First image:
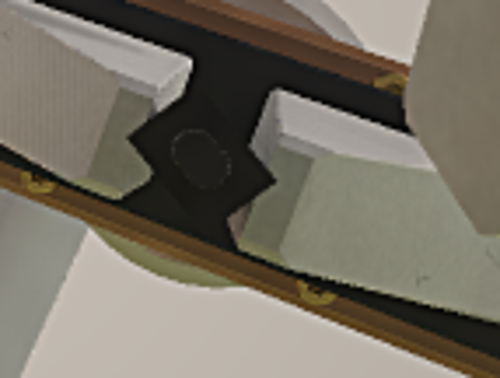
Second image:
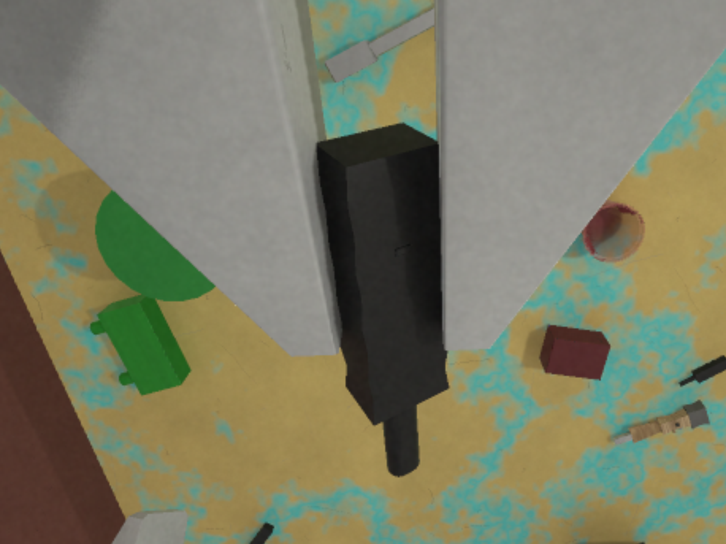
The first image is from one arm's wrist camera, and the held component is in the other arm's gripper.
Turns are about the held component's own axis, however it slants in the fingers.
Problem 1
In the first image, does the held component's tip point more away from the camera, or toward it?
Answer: toward
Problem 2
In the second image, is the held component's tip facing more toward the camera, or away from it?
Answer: away
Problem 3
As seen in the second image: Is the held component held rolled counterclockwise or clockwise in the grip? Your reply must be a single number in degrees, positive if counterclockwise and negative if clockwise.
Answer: 31
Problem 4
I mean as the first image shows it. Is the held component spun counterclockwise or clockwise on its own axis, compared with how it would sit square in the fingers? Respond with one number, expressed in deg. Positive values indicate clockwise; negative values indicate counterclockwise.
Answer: 31
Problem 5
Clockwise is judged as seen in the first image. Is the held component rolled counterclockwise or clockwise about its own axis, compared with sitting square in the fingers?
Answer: clockwise
